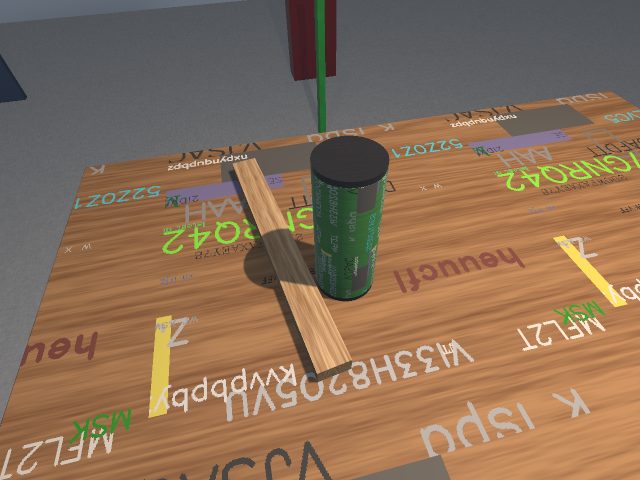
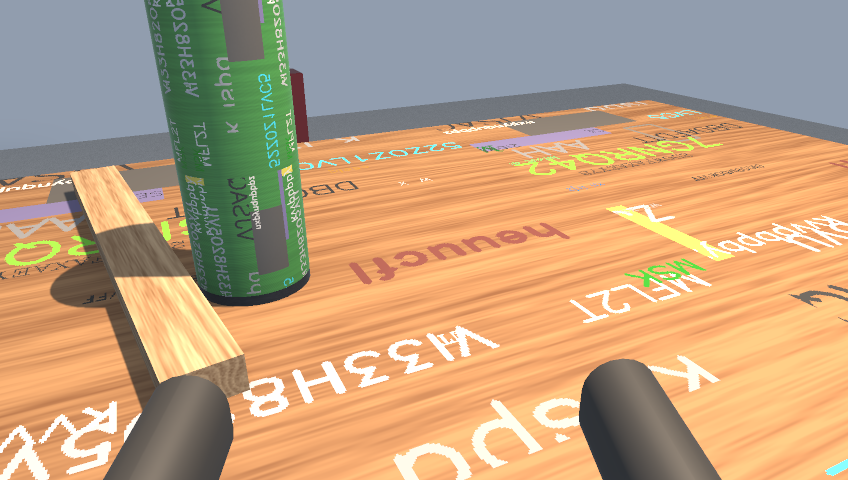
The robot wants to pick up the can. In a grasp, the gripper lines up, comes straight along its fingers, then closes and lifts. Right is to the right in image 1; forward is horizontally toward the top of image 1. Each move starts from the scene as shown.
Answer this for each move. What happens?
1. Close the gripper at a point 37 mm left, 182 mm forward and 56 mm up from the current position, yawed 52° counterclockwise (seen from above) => It's held firmly, and lifts cleanly.
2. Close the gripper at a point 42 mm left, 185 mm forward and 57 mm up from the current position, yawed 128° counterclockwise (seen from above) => It's held firmly, and lifts cleanly.
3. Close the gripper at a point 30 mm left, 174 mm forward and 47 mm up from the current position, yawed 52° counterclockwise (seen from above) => A finger catches its edge, and pushes it aside.
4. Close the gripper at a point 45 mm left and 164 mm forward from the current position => A finger catches its edge, and pushes it aside.
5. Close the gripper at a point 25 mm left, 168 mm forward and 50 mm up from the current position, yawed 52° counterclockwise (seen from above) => It slips out as the fingers close.
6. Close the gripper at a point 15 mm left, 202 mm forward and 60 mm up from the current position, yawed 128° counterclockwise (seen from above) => The fingers miss it, and close on air.
